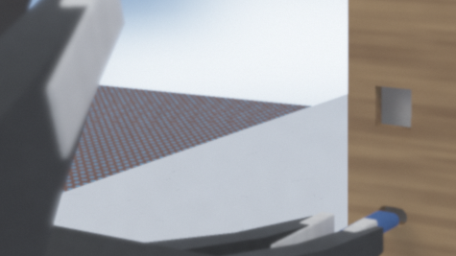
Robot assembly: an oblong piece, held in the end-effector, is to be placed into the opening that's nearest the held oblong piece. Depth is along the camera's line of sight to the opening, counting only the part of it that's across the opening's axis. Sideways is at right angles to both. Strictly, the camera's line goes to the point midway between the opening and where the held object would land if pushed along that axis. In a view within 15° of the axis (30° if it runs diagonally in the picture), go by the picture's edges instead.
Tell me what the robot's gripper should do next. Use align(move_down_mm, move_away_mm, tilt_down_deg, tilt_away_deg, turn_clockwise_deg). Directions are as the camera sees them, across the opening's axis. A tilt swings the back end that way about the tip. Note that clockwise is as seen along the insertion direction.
align(0.1, 0.0, 0, 0, 0)
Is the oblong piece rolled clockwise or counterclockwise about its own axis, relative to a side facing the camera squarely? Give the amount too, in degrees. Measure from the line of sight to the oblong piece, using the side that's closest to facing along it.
Clockwise, 32 degrees
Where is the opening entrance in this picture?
(392, 216)
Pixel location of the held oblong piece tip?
(387, 218)
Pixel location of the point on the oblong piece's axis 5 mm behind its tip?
(378, 222)
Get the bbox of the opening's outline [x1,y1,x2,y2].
[378, 206, 406, 225]
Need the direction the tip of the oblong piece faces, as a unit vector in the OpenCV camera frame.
[0.48, -0.09, 0.87]
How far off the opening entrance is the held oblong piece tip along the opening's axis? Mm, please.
3.1 mm
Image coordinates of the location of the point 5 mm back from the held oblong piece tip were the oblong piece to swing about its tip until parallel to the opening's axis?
(378, 222)
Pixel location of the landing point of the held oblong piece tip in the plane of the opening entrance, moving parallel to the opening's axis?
(392, 215)
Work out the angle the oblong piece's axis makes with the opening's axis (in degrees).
0 degrees
